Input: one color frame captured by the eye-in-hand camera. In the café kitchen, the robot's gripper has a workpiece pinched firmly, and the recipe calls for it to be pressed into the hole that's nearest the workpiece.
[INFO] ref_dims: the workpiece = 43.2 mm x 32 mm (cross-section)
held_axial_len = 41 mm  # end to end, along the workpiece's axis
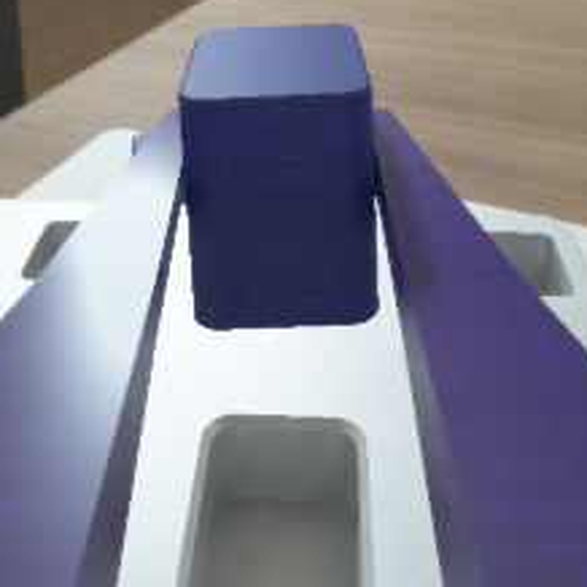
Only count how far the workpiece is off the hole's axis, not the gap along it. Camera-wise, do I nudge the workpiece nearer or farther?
nearer

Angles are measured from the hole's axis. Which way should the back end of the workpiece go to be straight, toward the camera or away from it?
Toward the camera, by 5°.

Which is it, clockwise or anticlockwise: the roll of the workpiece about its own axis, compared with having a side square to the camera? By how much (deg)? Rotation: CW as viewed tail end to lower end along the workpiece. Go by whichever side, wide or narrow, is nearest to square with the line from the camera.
clockwise, 1 deg

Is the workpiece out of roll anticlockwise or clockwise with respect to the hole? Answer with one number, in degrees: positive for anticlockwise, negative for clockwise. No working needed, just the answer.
3

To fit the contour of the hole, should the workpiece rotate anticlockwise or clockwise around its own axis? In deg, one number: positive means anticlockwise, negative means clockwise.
-3

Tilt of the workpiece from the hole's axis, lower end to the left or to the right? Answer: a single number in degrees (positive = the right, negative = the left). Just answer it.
3

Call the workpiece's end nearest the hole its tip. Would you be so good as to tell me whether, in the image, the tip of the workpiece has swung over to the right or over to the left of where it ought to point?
It has swung 3° over to the right.

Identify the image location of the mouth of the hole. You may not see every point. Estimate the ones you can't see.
(279, 505)

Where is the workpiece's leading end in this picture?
(285, 262)

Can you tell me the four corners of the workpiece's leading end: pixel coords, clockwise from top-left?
(213, 214), (357, 208), (378, 324), (194, 332)

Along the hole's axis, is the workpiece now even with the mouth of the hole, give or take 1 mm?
no

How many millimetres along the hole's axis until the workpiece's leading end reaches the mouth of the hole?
53.9 mm

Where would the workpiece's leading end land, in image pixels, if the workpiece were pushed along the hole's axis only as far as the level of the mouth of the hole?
(285, 492)

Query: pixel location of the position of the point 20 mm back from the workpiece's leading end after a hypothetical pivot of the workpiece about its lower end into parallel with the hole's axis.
(286, 167)
